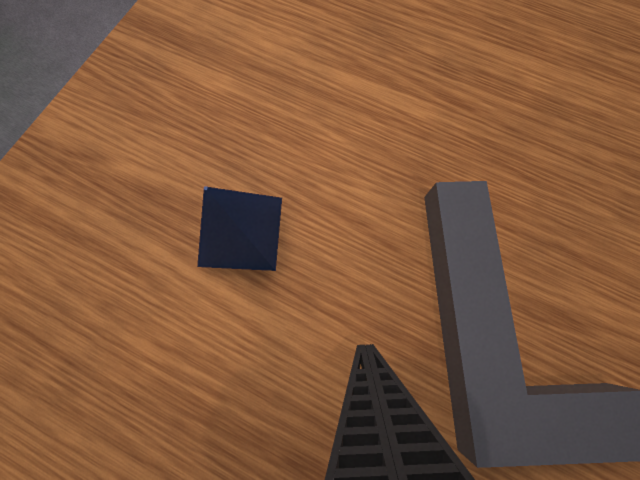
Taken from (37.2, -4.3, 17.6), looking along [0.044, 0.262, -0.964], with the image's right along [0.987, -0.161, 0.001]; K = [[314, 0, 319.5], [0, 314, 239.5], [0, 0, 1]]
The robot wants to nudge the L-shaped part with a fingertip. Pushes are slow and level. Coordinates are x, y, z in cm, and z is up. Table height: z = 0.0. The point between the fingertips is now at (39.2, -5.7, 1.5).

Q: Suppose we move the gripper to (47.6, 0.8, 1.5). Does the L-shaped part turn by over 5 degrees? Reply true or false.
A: true

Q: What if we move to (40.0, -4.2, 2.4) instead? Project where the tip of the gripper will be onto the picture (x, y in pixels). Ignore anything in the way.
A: (378, 314)

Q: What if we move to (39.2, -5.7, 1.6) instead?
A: (365, 350)
